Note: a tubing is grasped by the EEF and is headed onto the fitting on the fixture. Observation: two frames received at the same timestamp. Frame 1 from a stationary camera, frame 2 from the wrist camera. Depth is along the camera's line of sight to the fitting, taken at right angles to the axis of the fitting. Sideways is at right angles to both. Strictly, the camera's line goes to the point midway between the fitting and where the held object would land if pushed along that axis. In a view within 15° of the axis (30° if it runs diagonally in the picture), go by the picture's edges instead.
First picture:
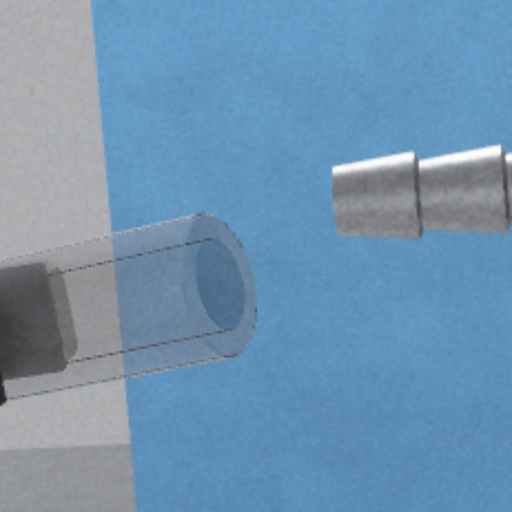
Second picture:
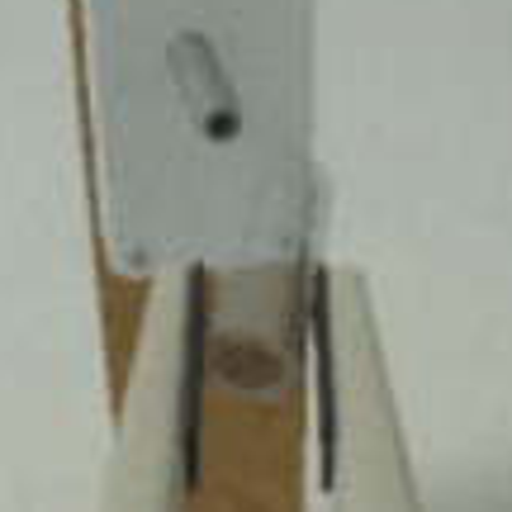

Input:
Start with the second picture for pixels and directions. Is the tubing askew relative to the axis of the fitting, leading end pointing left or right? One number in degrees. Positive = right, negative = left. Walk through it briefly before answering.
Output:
Leading end at [289, 184]
30 mm back along its center line: [255, 339]
If it were straight, that would be at [347, 302]
The difference has a component of 100.4 px left
At about 8.32 px/mm, that's 100.4 / 8.32 = 12.1 mm
Its rear end leans asin(12.1 / 30) = 24° that way, so its leading end points right
Answer: 24
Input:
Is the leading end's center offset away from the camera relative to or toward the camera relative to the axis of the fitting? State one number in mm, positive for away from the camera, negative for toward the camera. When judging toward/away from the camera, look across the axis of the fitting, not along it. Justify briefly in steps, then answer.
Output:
The second picture: leading end at [289, 184], fitting at [221, 125]
The first picture: leading end at [220, 284], fitting at [335, 200]
Let g be the gap along the axis, d the offset away from the second picture's camera, and s the offset to the right in the second picture
s ≈ 5.2 mm
In the second picture it looks 11.4 mm out along the axis: 0.46 g + 0.89 d - 0.03 s = 11.4
In the first picture it looks 10.1 mm out along the axis: 1.0 g + 0.02 d + 0.06 s = 10.1
Solving: g = 9.6 mm, d = 8.0 mm
Answer: 8.0
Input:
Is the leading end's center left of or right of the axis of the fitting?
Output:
right
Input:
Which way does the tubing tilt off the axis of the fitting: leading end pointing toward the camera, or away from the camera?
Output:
toward
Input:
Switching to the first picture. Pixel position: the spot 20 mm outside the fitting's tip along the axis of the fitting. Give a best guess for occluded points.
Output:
[105, 217]
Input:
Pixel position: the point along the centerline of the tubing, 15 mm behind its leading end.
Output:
[72, 316]
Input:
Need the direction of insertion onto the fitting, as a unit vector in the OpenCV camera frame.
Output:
[0.96, -0.07, -0.26]
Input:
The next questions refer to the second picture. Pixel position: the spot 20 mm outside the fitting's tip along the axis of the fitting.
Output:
[249, 190]
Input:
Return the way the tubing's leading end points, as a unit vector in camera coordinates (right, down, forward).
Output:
[0.16, -0.72, 0.67]
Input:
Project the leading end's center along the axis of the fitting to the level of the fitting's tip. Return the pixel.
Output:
[274, 154]
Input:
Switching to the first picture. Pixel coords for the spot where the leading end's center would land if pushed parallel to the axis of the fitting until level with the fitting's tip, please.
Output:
[335, 277]
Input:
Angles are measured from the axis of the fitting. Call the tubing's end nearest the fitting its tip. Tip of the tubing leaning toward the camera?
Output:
Yes
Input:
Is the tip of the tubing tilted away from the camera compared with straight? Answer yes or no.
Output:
no
